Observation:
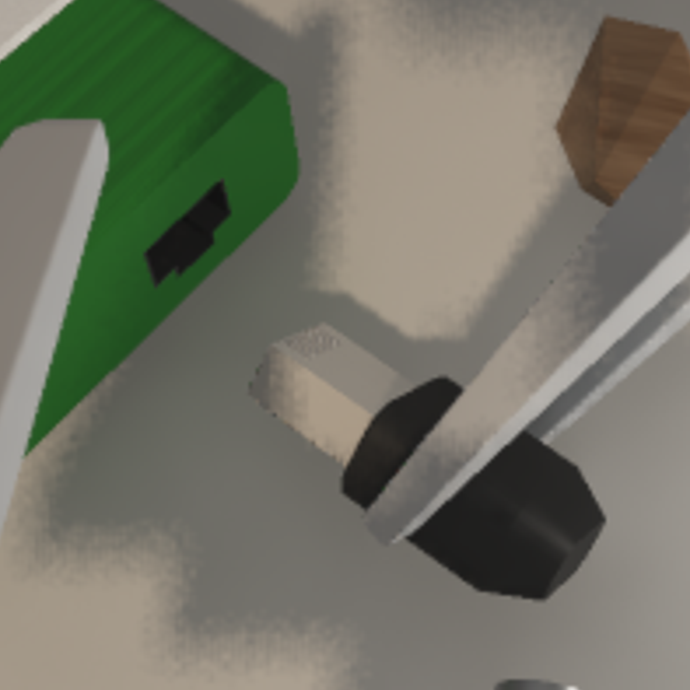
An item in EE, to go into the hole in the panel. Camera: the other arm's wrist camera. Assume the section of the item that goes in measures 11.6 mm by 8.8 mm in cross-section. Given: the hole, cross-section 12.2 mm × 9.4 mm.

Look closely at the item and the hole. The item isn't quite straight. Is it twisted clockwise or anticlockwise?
clockwise
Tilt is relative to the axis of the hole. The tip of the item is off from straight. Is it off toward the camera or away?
toward
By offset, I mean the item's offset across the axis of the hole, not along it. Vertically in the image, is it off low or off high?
Low
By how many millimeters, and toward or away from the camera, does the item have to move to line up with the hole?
1.8 mm away from the camera.
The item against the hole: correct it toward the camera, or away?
away
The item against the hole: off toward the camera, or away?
toward the camera
